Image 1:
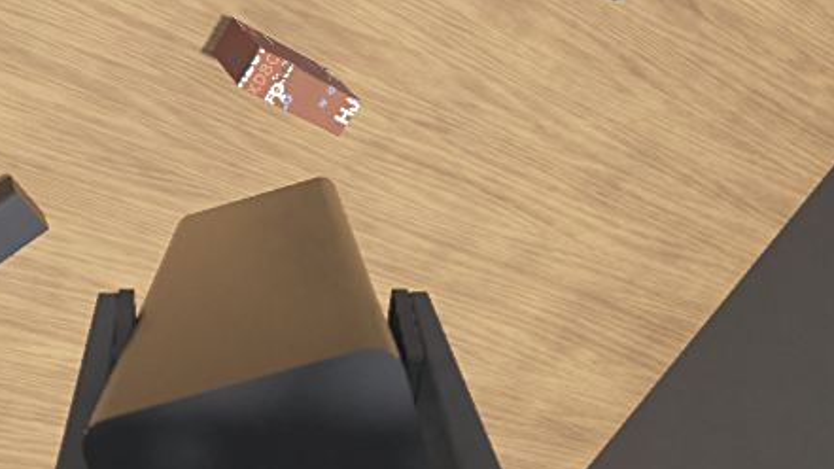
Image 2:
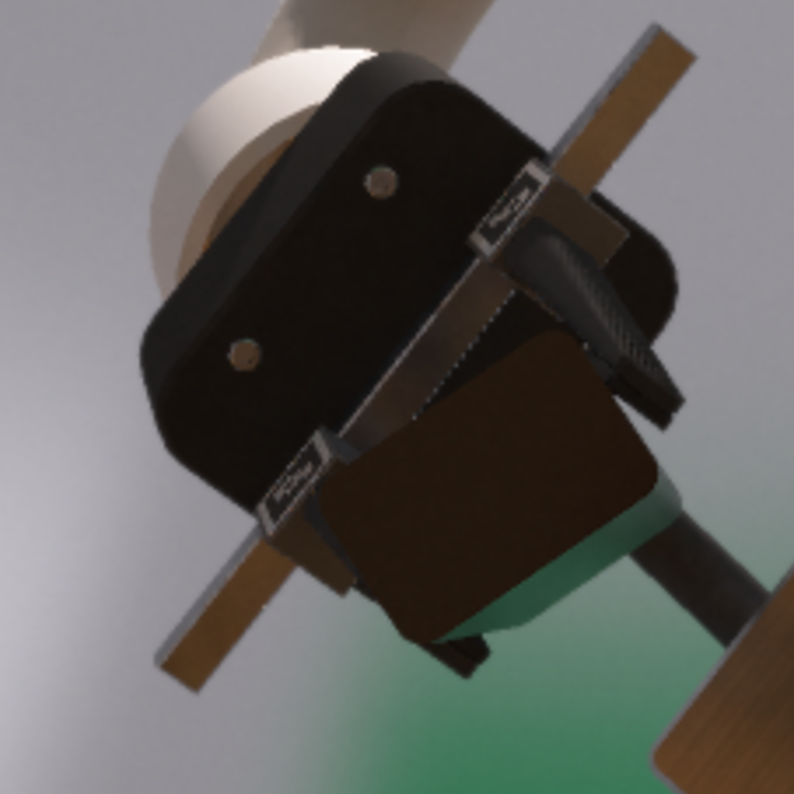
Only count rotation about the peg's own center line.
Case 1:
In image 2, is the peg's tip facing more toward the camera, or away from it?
toward
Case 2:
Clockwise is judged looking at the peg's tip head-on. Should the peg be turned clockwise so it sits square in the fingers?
no
